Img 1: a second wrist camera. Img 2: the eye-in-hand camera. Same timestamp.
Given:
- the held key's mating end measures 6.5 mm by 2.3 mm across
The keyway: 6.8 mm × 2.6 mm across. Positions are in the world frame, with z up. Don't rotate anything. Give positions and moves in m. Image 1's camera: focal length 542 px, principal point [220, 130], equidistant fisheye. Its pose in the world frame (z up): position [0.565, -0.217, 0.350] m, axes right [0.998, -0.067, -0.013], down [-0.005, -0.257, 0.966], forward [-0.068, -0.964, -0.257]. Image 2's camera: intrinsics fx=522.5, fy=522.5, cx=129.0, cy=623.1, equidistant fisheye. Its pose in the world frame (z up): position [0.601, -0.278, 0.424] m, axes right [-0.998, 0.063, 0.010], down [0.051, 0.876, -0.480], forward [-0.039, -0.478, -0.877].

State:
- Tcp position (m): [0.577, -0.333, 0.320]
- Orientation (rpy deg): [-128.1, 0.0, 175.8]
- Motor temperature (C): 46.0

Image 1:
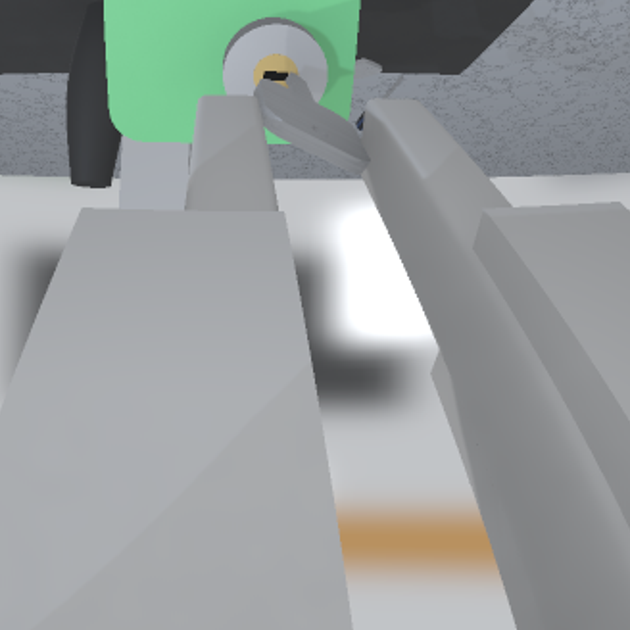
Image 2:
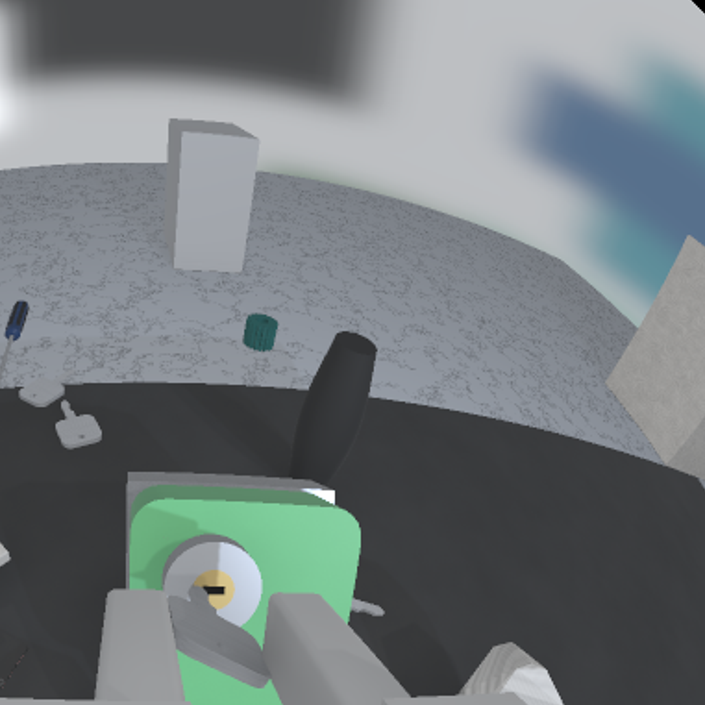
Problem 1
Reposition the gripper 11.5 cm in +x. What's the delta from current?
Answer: [0.115, 0.000, 0.000]
